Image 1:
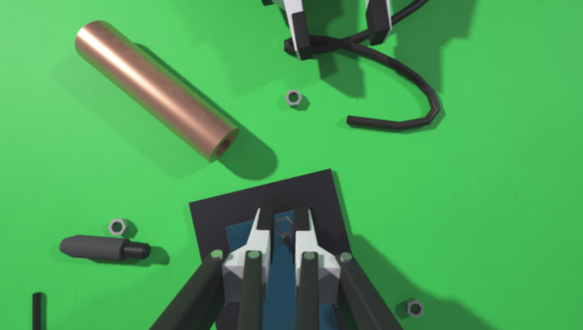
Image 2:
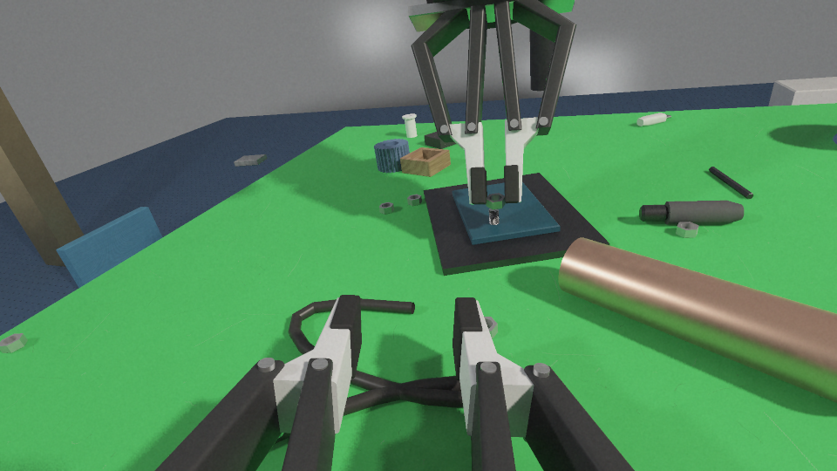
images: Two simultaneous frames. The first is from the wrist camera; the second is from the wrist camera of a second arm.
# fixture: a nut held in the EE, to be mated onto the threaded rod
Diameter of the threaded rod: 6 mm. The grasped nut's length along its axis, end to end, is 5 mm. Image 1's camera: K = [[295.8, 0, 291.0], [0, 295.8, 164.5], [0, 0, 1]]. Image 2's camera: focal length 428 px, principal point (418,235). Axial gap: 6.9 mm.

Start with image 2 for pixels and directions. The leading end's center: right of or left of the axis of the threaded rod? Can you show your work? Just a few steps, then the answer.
Leading end at (495,205), threaded rod at (493,209)
Gap along the axis ≈ 6.9 mm
Pushed straight on, it lands at (496,215)
Its miss has a component of 2.6 px right
Scale that way ≈ 1.72 px/mm
Offset = 2.6 / 1.72 = 1.5 mm
=> Right
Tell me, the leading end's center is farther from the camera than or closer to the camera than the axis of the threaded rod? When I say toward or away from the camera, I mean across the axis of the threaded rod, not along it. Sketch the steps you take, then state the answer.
Leading end at (495,205), threaded rod at (493,209)
Gap along the axis ≈ 6.9 mm
Pushed straight on, it lands at (496,215)
Its miss has a component of 7.1 px closer to the camera
Scale that way ≈ 0.74 px/mm
Offset = 7.1 / 0.74 = 9.6 mm
=> Closer
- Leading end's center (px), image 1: (283,225)
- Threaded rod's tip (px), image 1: (286,240)
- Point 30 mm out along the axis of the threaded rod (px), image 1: (286,252)
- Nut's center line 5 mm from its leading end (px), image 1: (283,226)
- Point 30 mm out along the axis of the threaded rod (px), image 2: (491,161)
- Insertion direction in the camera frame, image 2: [0.13, 0.87, 0.47]
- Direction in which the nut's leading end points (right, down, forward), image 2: [0.14, 0.82, 0.56]
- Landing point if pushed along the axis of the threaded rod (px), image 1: (284,224)
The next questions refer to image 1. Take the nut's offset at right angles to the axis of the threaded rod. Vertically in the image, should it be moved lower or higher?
Lower
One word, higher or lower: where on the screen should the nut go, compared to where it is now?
lower
